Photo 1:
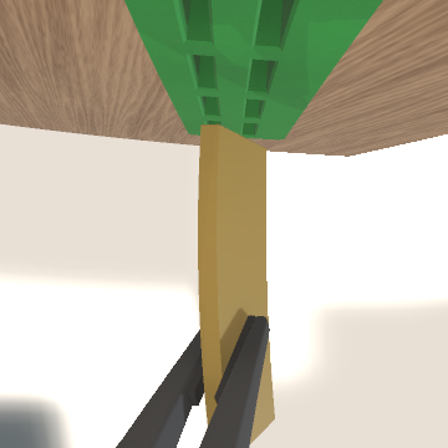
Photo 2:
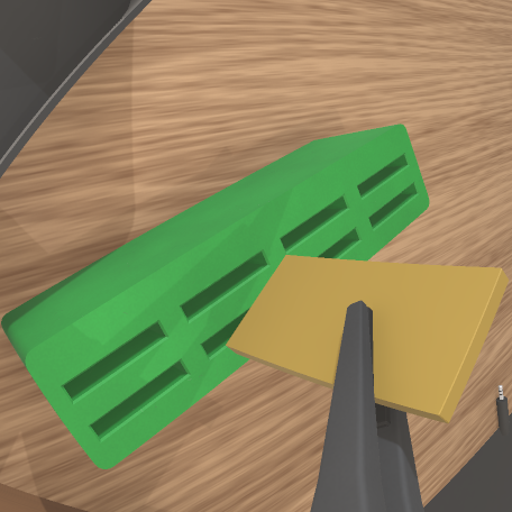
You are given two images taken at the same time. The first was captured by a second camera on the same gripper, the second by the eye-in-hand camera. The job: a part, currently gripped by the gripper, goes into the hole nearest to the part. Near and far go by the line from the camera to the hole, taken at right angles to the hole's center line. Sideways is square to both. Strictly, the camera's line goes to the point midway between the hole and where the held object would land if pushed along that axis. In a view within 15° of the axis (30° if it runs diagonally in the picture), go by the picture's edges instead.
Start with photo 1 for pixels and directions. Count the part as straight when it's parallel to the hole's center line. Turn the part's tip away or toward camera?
toward

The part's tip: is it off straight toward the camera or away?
Away, by 2°.

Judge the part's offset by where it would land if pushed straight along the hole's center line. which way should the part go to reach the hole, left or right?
right
